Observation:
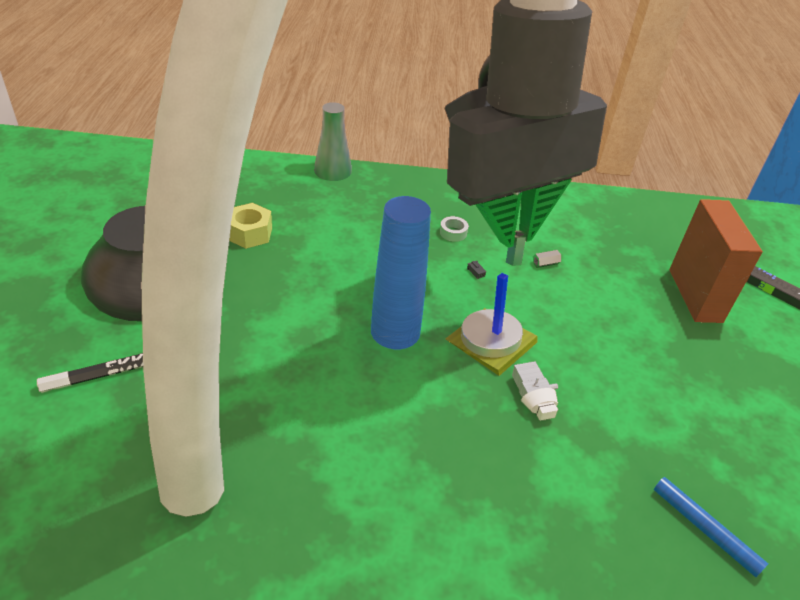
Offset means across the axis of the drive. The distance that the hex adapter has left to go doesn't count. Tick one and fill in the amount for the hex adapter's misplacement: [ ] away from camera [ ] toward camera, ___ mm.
Away from camera, 4.4 mm

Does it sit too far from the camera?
Yes.

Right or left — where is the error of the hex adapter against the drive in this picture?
Right

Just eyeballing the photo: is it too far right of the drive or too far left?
It's too far right.

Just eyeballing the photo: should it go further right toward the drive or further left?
It should go further left.

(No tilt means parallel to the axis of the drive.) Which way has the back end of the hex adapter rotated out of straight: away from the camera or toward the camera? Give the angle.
Away from the camera, 7.8°

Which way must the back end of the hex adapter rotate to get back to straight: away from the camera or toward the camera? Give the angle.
Toward the camera, 7.8°
